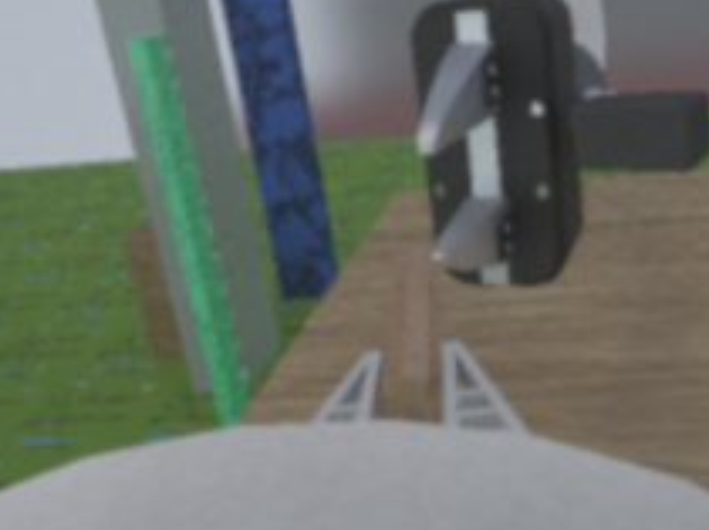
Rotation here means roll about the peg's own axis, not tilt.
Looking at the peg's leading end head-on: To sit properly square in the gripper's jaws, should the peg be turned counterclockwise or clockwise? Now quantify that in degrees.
13.1 degrees clockwise
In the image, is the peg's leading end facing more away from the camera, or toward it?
Away
